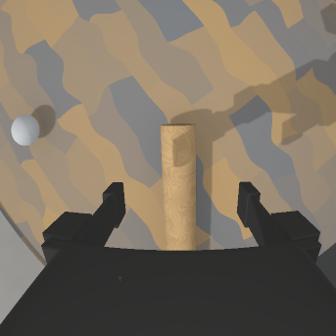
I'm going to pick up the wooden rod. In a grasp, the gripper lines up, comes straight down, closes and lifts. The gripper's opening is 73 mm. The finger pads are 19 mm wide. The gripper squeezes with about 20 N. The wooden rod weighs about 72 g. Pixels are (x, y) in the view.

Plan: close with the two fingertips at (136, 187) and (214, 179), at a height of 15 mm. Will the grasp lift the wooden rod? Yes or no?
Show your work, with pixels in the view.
Way in: clear.
The fingers overlap it by 16 mm from their tips.
Width at the pads: 31 mm
Once gripped, the pads press on it head-on.
Weight: about 72 g
Center of mass: (180, 211), 28 mm horizontally from the middle of where it's gripped
The pads can hold that.
Answer: Yes
